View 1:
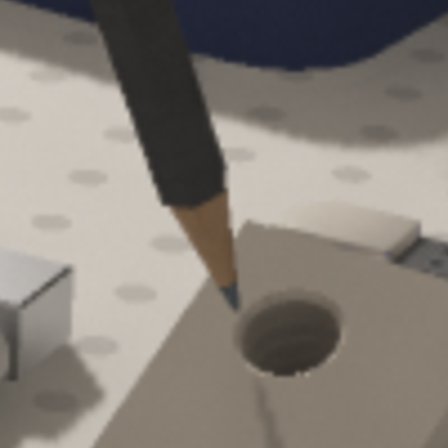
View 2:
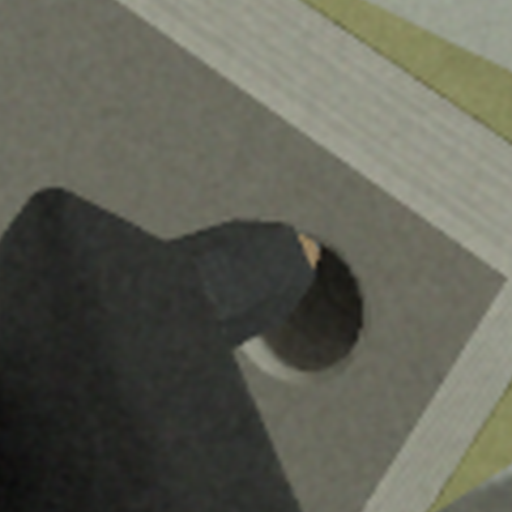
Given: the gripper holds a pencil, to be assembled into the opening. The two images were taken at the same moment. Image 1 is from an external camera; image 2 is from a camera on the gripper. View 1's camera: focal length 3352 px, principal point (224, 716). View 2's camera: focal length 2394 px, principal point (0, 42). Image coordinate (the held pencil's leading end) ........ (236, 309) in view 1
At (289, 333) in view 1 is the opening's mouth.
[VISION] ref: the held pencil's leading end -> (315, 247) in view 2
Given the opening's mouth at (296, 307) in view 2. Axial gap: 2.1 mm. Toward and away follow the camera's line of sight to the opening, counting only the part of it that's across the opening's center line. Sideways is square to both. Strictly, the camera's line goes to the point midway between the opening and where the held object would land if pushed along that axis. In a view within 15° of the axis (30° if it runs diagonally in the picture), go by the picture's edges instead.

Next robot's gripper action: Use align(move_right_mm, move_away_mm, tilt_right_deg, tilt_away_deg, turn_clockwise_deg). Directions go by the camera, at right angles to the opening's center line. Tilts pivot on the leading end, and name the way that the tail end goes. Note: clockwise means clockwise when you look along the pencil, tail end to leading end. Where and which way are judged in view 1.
align(5.4, -3.5, 5, -12, 0)
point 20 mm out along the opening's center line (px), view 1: (263, 216)
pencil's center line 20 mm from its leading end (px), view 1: (189, 172)
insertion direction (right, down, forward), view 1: [0.16, 0.56, 0.81]
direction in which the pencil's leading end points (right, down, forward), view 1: [0.27, 0.69, 0.67]
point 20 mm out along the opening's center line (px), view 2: (188, 360)
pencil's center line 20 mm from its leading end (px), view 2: (254, 272)
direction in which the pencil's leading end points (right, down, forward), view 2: [0.35, -0.01, 0.94]
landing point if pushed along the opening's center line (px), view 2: (325, 243)
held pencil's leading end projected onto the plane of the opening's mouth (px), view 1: (239, 321)
